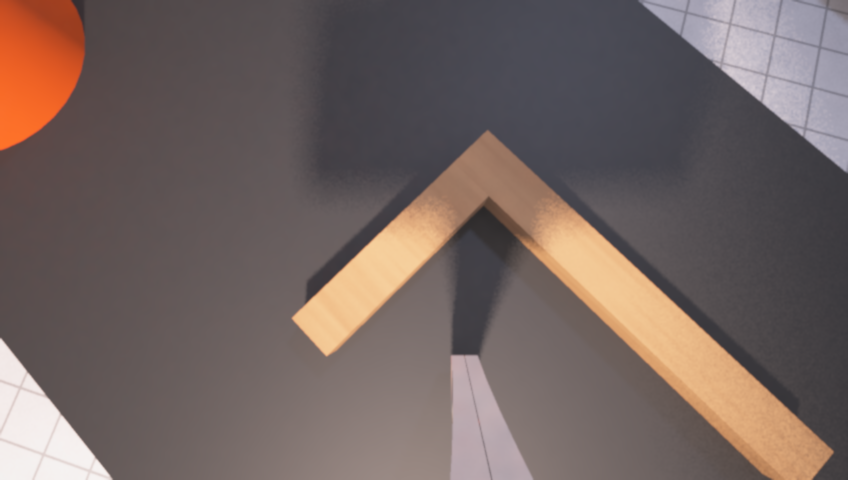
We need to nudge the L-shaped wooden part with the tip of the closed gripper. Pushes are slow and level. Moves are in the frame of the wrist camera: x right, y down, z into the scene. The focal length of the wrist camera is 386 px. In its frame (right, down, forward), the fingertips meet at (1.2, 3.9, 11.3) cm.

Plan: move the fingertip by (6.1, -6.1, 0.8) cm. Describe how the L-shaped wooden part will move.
It slides along with almost no turn.

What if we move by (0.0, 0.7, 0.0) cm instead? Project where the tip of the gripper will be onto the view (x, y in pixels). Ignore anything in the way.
(463, 396)

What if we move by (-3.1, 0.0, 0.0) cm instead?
(359, 372)

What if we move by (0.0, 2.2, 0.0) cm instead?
(463, 446)

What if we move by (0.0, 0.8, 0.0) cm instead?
(463, 400)
